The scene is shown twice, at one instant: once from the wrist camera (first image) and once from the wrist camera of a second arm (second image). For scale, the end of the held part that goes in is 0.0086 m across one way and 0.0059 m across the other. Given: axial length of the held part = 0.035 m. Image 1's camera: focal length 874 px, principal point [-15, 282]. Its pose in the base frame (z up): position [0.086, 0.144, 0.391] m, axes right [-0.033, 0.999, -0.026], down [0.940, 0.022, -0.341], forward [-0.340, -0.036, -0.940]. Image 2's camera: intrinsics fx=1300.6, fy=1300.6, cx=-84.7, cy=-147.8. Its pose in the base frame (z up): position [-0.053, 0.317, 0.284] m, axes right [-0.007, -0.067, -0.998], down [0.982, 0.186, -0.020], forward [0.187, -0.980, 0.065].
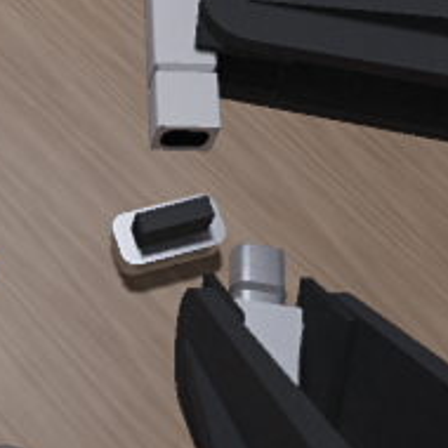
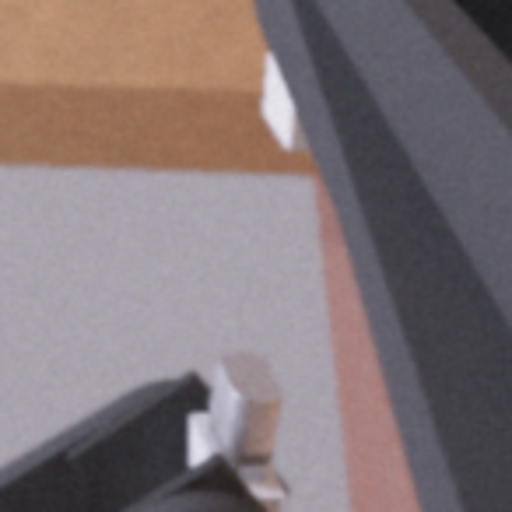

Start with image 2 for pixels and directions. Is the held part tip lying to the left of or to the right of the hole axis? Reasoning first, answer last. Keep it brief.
Tip at [250, 375], hole at [313, 130]
Gap along the axis ≈ 25.5 mm
Pushed straight in, it lands at [268, 161]
Its miss has a component of 42.3 px to the left
Scale that way ≈ 9.41 px/mm
Offset = 42.3 / 9.41 = 4.5 mm
Answer: Left

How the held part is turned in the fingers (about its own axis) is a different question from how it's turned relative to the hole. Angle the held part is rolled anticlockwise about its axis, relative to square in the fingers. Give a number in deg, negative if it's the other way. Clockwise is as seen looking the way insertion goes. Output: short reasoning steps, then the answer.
Across its tip, its midline runs from [225, 375] to [274, 376]
Square in the fingers, that would run from [225, 373] to [275, 378]
So it's rolled about 6° clockwise
Answer: -6

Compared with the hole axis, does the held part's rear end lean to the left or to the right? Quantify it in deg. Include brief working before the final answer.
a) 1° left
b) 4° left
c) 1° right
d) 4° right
Tip at [250, 375]
10 mm back along its center line: [237, 450]
If it were straight, that would be at [243, 456]
The difference has a component of 6.3 px to the left
At about 9.24 px/mm, that's 6.3 / 9.24 = 0.7 mm
Its rear end leans asin(0.7 / 10) = 4° that way, so its tip points to the right
Answer: b

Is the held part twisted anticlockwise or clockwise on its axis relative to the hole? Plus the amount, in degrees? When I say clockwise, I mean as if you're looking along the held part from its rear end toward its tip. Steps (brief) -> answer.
Across its tip, its midline runs from [225, 375] to [274, 376]
Matched to the hole, that would run from [225, 373] to [275, 378]
So it's rolled about 6° clockwise
Answer: Clockwise, 6°

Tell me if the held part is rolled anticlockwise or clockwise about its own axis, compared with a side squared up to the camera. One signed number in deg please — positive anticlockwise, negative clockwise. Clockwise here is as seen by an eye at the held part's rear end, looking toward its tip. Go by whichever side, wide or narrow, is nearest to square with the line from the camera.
-23

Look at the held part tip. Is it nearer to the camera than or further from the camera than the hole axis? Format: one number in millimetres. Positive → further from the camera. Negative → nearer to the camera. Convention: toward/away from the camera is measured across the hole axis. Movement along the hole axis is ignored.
-10.8

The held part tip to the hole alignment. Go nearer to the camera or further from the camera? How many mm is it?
Further, 10.8 mm
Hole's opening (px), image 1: [184, 138]
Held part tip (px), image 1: [256, 252]
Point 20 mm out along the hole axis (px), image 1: [189, 238]
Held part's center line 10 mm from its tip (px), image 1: [256, 308]
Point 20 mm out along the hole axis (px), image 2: [298, 290]
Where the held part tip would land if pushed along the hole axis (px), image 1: [245, 119]

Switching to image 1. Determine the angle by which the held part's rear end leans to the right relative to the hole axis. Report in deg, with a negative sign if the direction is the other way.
-4

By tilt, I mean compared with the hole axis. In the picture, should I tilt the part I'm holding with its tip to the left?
Yes
